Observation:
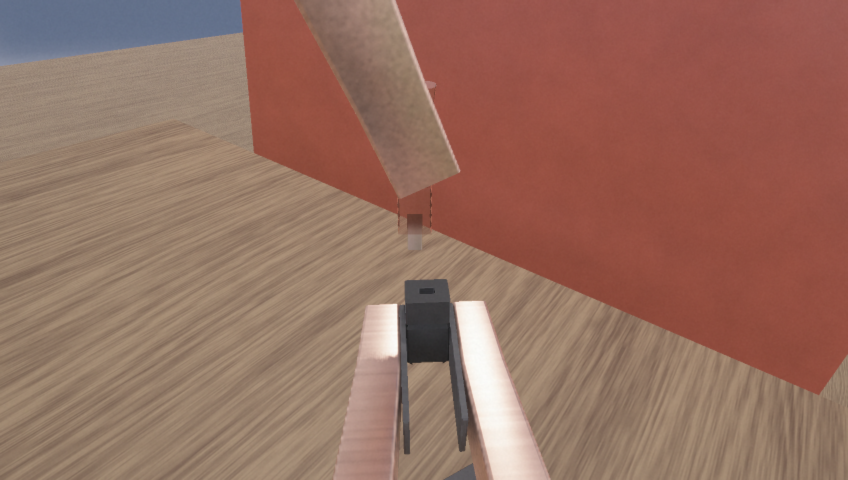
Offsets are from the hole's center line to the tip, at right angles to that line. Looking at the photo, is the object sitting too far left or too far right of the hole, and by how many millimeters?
Too far left, 3.2 mm
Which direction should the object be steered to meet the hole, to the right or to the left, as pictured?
It should be steered to the right.
